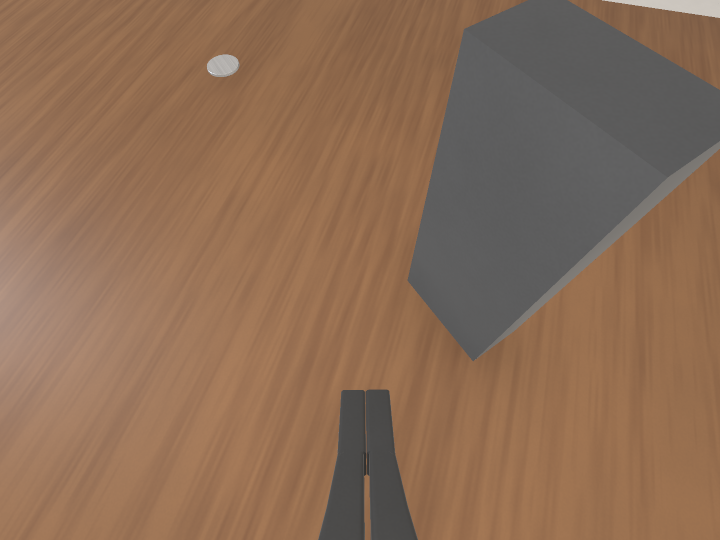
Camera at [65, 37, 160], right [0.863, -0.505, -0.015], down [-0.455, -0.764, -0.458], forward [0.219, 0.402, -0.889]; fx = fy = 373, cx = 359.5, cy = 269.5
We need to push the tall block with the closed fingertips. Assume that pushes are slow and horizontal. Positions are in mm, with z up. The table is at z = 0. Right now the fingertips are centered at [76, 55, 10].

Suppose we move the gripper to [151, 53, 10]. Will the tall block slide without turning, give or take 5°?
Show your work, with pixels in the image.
The push goes from [365, 400] to [520, 309].
In the image, it goes mostly right.
The center of mass is at [498, 237]. Projected to the push's height, it's at [464, 296].
The push's line passes below the center of mass.
Pushing right, below the center of mass, turns it counterclockwise.
Answer: No
